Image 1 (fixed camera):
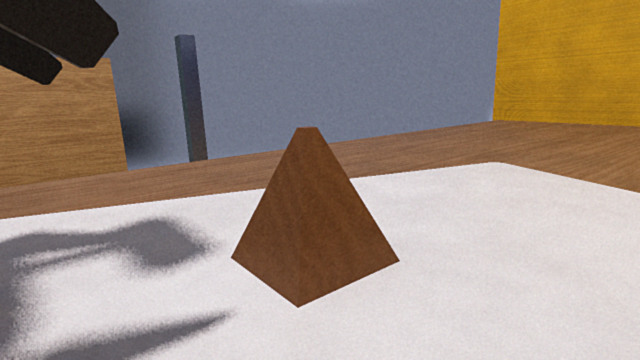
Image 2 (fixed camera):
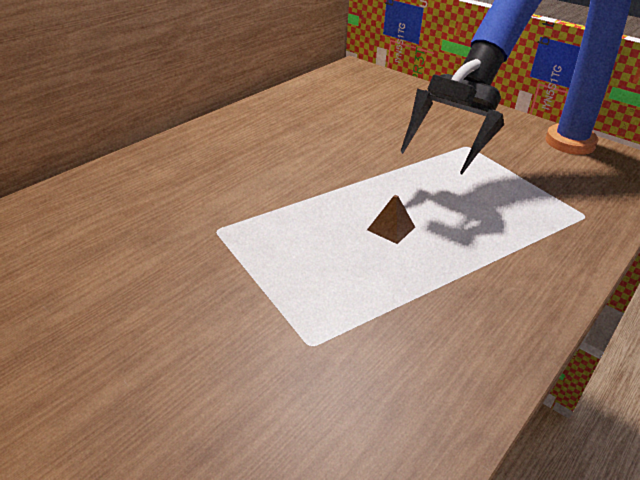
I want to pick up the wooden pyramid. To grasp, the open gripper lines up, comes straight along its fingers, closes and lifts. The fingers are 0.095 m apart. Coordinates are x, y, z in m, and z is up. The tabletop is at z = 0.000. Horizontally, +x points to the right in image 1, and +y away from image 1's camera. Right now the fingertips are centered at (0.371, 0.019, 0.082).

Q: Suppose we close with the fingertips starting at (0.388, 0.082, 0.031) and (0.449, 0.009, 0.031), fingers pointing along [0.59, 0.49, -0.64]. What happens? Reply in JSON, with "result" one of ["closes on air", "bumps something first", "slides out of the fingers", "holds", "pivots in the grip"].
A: {"result": "closes on air"}
